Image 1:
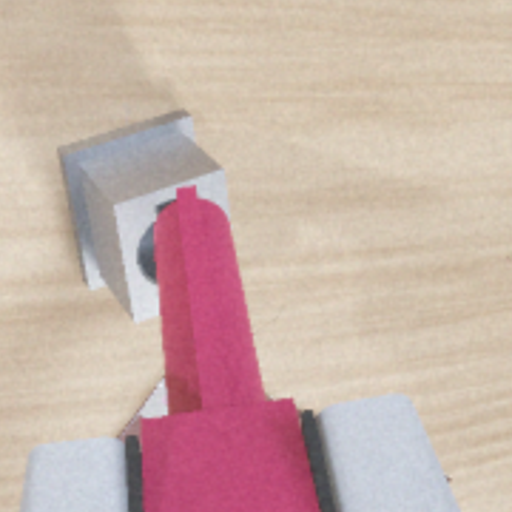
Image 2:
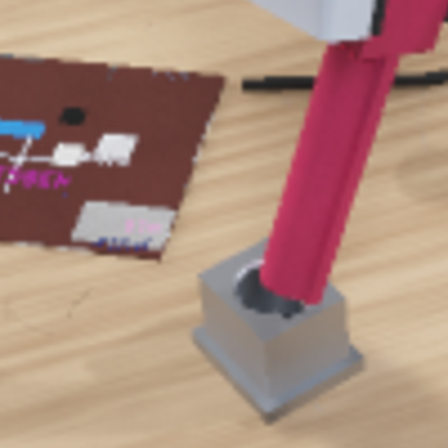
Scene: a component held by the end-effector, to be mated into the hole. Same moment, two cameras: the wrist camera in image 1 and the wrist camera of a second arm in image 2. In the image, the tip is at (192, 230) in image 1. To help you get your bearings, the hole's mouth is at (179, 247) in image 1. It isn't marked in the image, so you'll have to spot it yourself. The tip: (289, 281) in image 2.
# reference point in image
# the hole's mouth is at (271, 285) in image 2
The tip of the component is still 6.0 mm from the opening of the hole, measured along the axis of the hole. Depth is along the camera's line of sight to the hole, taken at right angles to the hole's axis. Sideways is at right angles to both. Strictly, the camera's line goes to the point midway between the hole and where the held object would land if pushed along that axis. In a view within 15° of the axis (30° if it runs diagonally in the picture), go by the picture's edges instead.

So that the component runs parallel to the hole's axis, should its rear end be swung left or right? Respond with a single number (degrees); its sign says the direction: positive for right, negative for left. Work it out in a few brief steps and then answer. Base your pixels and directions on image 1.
Tip at (192, 230)
50 mm back along its center line: (227, 483)
If it were straight, that would be at (397, 443)
The difference has a component of 149.2 px left
At about 10.2 px/mm, that's 149.2 / 10.2 = 14.6 mm
Its rear end leans asin(14.6 / 50) = 17° that way, so its tip points right
Answer: +17
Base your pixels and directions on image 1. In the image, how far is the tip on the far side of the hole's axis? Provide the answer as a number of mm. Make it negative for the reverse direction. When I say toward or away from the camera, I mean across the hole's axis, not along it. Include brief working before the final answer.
Image 1: tip at (192, 230), hole at (179, 247)
Image 2: tip at (289, 281), hole at (271, 285)
Let g be the gap along the axis, d the offset away from image 1's camera, and s the offset to the right in image 1
s ≈ 3.0 mm
In image 1 it looks -0.6 mm out along the axis: 0.6 g + 0.8 d - 0.01 s = -0.6
In image 2 it looks 3.0 mm across the axis (right is positive): -0.86 d - 0.5 s = 3.0
Solving: g = 6.0 mm, d = -5.2 mm
Answer: -5.2
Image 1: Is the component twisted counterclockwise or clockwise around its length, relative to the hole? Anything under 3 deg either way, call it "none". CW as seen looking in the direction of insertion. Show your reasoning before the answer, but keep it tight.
Across its tip, its midline runs from (154, 235) to (229, 224)
Matched to the hole, that would run from (154, 235) to (229, 224)
So it's rolled about 0°
Answer: none
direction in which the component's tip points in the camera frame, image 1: [0.00, -0.36, 0.93]
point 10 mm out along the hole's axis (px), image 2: (267, 243)
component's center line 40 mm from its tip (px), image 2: (354, 71)
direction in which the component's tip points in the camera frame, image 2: [-0.27, 0.77, 0.58]
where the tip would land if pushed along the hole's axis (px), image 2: (291, 306)
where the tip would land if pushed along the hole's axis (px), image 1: (174, 211)
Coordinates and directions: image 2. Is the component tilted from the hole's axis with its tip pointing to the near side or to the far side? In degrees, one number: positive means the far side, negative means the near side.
-10
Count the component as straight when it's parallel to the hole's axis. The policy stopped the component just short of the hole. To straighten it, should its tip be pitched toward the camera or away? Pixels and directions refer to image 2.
Its tip should be pitched away from the camera.
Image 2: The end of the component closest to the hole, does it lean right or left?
It leans left.
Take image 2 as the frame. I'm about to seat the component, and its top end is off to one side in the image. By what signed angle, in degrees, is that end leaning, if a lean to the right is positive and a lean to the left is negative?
18°
